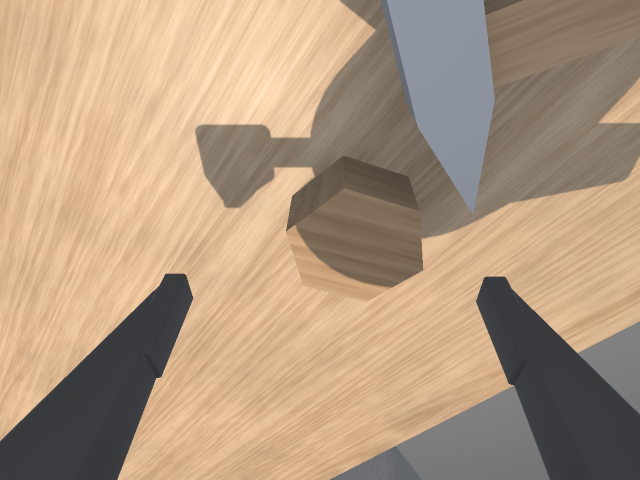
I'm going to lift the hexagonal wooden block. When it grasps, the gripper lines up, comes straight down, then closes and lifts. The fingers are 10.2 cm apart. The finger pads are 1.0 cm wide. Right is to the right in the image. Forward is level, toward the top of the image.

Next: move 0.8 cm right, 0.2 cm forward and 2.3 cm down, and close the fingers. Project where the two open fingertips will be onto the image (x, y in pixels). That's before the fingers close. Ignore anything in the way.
(227, 243) and (484, 245)

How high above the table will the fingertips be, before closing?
2.3 cm

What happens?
It's held firmly, and lifts cleanly.

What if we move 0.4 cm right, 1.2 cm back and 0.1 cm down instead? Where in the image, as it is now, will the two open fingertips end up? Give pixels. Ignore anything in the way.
(208, 307) and (481, 311)

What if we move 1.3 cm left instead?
(155, 285) and (442, 288)

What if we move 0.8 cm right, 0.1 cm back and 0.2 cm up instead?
(211, 291) and (503, 294)
